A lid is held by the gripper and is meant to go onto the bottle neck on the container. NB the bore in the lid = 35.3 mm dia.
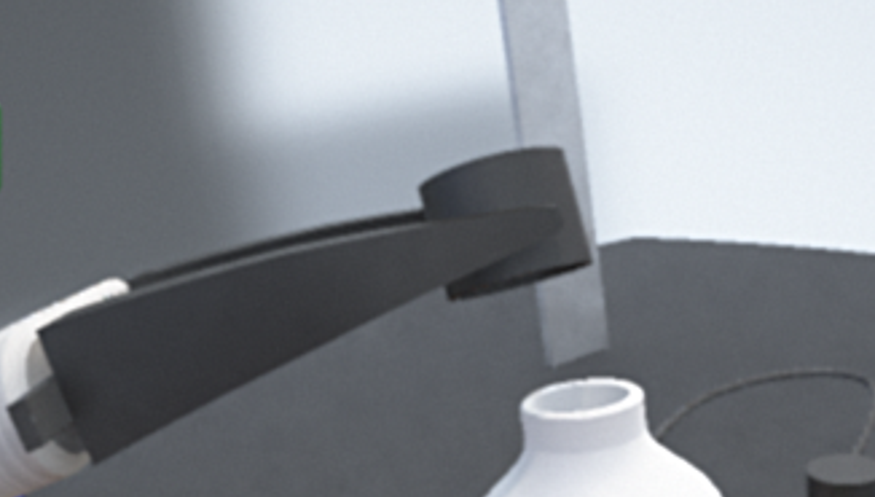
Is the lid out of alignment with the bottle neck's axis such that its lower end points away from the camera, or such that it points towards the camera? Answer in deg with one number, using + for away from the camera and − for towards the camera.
-14
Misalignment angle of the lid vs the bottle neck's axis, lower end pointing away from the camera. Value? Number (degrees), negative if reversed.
-14
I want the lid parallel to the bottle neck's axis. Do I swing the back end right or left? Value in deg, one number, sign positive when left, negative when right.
-7
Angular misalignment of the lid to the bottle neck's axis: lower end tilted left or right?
Right
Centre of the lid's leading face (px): (521, 281)
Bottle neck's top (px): (581, 397)
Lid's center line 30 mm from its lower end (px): (492, 175)
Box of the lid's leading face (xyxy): [448, 262, 593, 302]
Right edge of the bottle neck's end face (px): (639, 390)
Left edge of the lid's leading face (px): (448, 301)
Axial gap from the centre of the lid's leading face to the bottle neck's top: 34 mm
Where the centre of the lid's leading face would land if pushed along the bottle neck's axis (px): (538, 402)
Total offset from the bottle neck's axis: 12 mm
